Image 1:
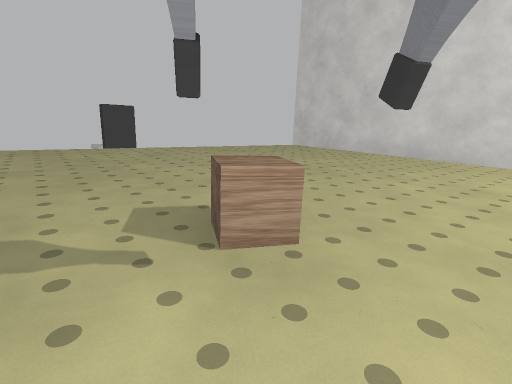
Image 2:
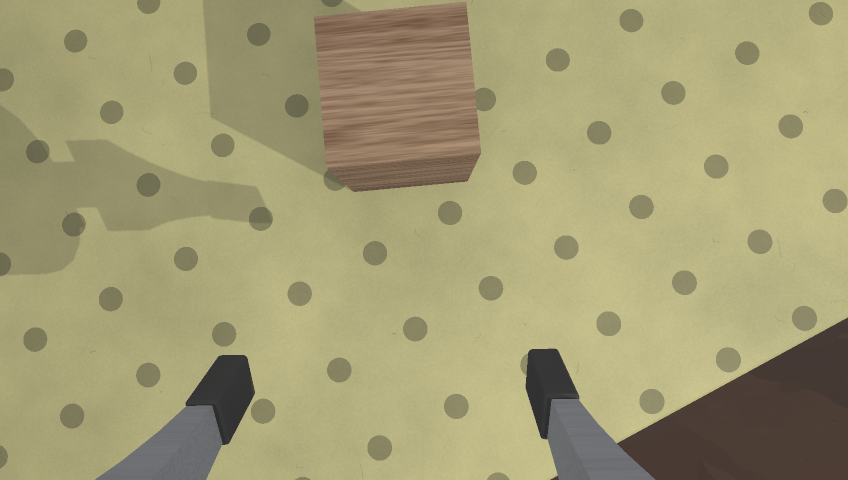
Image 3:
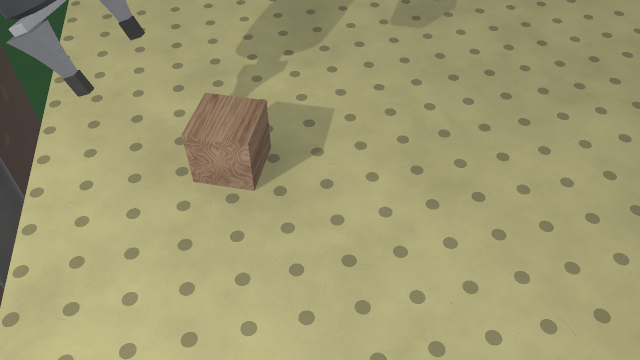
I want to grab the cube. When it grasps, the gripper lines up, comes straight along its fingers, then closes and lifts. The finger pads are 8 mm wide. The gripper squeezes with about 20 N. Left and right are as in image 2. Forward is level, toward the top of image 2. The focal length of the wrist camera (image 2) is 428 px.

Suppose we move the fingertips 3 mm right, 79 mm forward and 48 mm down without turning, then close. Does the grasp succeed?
Yes.
